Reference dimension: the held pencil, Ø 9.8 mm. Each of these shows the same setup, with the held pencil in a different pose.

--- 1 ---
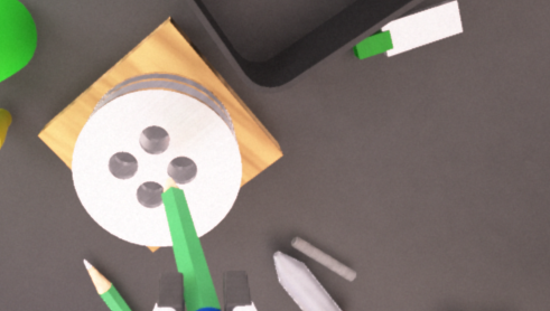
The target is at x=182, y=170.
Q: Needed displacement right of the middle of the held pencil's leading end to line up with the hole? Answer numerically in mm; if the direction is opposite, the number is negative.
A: 5.9

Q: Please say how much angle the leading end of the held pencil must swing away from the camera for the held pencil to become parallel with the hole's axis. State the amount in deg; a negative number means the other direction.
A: -1

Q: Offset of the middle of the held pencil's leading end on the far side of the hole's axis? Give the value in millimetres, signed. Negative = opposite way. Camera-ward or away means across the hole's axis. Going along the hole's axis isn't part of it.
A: -2.4

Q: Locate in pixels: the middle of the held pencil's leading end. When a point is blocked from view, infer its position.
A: x=167, y=176

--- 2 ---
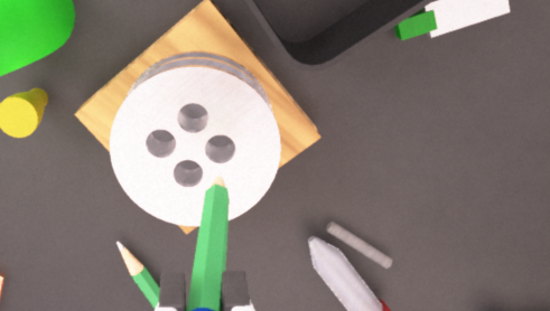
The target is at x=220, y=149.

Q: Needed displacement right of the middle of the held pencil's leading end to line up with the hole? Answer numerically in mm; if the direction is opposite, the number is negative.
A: 0.3

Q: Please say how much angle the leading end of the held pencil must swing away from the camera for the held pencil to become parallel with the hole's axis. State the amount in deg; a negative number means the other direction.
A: 0

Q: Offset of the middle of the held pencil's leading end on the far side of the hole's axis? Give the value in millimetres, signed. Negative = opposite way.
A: 5.1

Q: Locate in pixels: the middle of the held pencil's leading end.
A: x=219, y=173

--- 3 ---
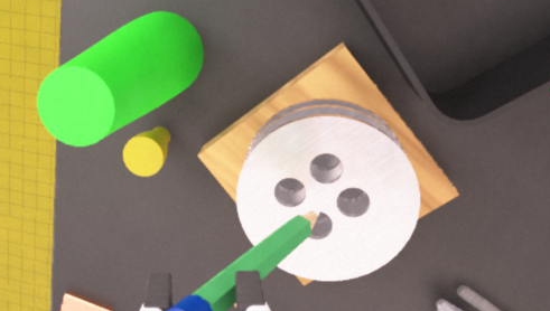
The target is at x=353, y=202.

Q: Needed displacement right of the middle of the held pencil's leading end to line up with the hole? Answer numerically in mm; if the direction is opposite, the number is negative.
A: 13.8

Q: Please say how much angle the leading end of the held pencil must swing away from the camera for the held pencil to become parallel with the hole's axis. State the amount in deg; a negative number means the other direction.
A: -9

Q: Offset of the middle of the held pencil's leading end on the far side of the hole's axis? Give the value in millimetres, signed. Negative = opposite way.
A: -2.7

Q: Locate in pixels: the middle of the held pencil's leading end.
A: x=318, y=211
